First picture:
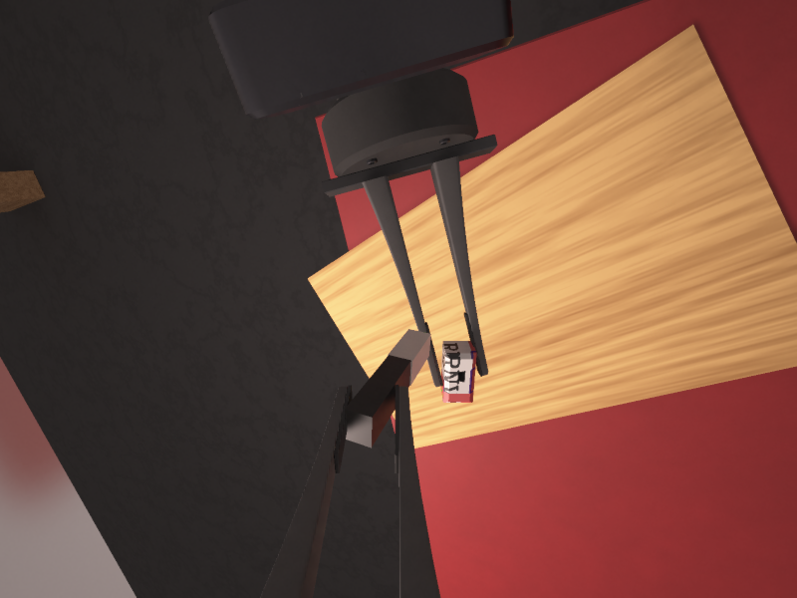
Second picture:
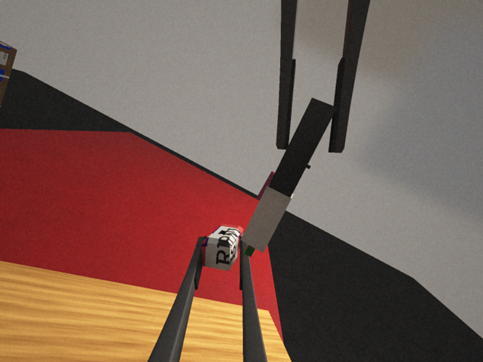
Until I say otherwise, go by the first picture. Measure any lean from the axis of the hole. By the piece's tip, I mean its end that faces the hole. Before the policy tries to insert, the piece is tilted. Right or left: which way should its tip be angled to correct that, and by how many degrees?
Left, 20 degrees
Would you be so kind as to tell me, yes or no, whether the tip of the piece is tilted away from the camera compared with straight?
Yes
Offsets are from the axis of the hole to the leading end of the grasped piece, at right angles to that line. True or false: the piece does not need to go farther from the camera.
False
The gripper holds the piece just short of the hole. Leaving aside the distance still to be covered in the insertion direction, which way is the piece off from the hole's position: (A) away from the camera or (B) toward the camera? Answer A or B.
B
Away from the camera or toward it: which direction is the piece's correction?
Away from the camera.
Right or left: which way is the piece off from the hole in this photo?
It's off to the left.
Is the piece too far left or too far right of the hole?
left
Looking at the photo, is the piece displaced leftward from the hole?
Yes
